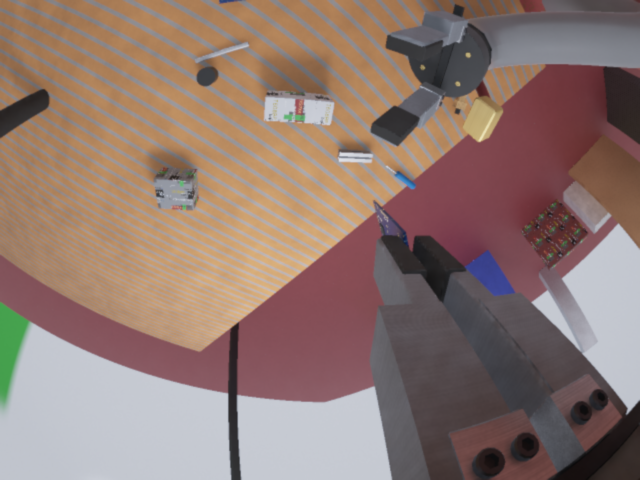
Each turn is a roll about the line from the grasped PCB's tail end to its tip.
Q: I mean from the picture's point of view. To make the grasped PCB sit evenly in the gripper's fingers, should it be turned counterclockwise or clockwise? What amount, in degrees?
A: 18° clockwise

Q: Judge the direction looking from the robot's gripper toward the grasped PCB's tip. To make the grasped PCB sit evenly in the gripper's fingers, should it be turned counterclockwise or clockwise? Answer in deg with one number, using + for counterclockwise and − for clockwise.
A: -18

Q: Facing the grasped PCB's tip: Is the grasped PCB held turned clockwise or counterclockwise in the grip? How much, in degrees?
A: 18° clockwise
